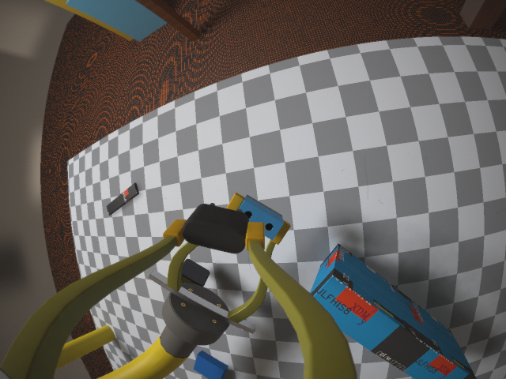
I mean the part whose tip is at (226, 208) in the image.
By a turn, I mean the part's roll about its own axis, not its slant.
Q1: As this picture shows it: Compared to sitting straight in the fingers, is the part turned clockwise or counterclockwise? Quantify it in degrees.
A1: Clockwise, 12°
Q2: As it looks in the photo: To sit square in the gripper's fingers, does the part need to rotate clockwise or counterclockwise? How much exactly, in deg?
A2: Counterclockwise, 12°
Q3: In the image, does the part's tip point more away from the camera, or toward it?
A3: Away
